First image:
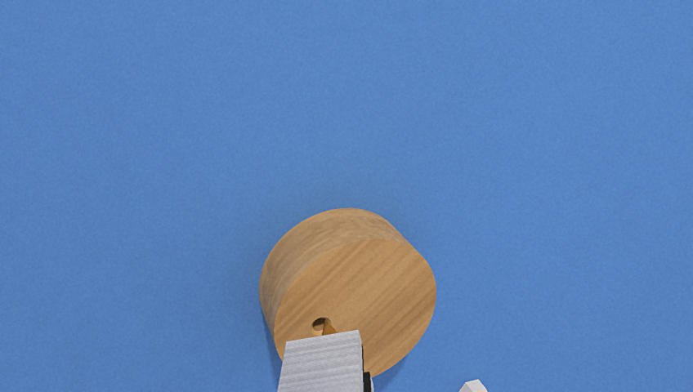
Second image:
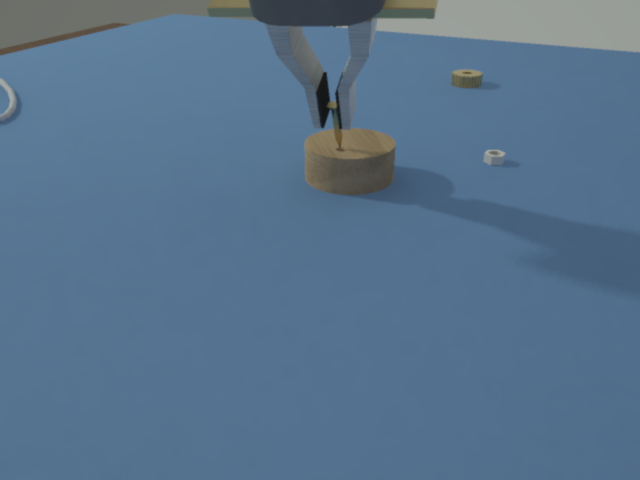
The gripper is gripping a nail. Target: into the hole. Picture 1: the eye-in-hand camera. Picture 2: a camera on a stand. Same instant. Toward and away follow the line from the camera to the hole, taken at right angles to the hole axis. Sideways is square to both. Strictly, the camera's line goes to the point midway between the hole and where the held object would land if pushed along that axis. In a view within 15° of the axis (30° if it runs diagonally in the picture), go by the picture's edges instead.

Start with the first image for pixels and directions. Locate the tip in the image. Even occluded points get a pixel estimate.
[325, 321]

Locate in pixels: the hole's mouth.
[320, 326]

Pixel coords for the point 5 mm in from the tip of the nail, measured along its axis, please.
[328, 330]

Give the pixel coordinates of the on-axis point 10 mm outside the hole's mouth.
[330, 345]

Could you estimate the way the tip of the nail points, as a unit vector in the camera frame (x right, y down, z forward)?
[-0.20, -0.35, 0.91]

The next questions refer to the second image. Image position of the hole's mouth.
[341, 149]

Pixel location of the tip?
[340, 147]

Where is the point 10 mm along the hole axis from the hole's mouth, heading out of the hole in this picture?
[341, 134]

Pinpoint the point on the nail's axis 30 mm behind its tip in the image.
[334, 104]

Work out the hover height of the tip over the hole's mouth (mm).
0.2 mm

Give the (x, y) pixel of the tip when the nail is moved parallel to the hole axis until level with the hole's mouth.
[340, 148]

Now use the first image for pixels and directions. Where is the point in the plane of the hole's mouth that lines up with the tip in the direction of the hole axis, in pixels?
[325, 320]

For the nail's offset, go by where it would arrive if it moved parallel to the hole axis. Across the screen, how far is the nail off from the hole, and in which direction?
2.3 mm to the right

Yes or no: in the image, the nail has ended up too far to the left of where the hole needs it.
No

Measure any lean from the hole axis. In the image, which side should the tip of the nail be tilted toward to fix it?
Left

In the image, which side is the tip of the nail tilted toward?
Right

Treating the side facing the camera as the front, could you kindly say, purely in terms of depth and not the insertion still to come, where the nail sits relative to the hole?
In front of it

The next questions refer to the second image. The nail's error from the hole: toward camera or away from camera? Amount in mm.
Away from camera, 2.3 mm.
